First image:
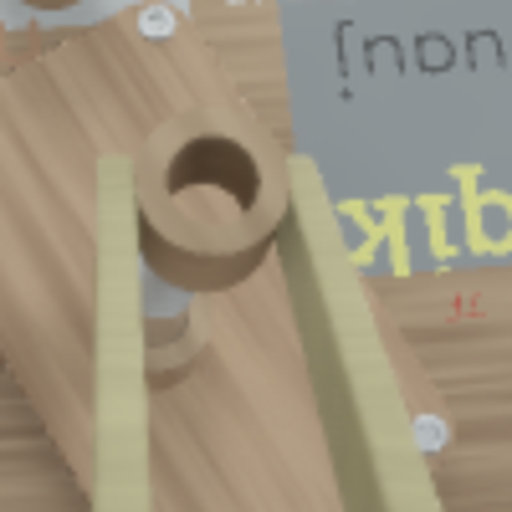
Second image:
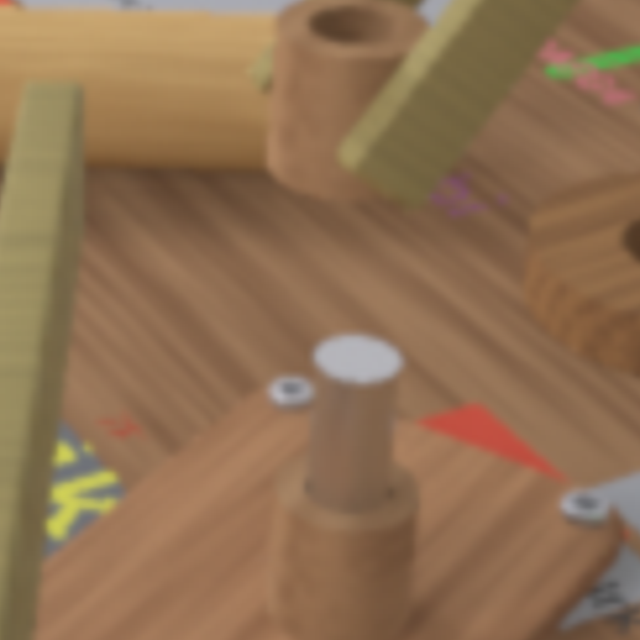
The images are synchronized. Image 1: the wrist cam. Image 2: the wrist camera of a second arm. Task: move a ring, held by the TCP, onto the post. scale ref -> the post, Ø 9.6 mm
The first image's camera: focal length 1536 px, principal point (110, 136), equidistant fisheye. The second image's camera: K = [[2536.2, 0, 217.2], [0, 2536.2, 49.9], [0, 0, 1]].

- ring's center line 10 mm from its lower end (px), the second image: (349, 85)
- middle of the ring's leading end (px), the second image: (343, 167)
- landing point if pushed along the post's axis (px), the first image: (191, 273)
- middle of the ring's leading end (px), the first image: (202, 224)
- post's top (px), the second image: (357, 358)
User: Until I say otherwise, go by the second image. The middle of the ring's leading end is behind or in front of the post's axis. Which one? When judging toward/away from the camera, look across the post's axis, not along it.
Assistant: behind
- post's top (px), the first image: (159, 282)
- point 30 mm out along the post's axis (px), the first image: (170, 216)
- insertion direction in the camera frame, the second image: [-0.05, 0.91, 0.42]
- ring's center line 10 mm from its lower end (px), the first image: (208, 199)
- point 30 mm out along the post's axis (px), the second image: (377, 118)
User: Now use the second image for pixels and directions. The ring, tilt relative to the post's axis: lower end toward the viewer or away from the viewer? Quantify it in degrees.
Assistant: 0 degrees
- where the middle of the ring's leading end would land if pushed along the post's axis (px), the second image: (329, 342)
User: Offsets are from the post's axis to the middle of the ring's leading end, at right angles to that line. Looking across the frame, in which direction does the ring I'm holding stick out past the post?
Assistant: To the left.
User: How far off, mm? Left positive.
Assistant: 3 mm
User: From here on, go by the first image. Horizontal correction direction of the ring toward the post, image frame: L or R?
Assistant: L
